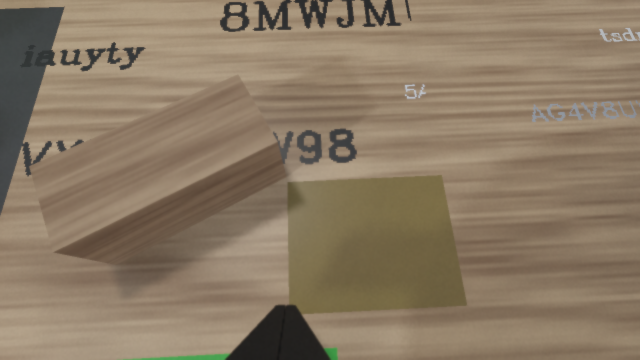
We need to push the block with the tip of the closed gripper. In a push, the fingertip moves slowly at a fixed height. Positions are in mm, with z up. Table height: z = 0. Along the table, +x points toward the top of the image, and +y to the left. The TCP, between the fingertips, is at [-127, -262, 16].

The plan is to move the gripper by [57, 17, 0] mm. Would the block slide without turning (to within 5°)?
No

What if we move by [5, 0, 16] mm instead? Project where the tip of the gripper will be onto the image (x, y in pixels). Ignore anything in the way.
[281, 289]

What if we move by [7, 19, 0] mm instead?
[226, 285]

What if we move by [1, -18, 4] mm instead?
[346, 306]
